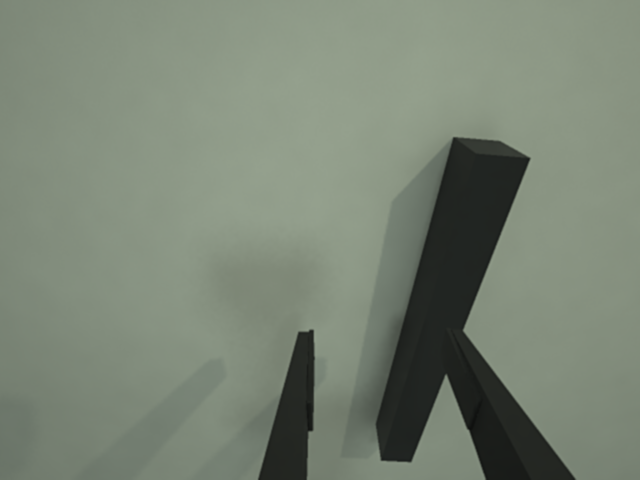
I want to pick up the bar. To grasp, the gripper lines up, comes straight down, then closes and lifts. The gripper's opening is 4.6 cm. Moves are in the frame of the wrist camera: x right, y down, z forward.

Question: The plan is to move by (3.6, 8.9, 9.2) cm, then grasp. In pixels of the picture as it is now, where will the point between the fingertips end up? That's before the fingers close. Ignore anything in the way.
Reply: (410, 440)

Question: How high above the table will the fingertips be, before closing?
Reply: 0.9 cm

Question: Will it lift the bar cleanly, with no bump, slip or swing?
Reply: Yes

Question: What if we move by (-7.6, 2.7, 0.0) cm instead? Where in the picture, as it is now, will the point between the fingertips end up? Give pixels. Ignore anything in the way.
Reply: (167, 416)

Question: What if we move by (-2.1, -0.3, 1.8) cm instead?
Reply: (318, 322)

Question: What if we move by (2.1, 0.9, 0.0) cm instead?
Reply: (435, 368)

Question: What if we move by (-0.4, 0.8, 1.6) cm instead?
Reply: (361, 349)
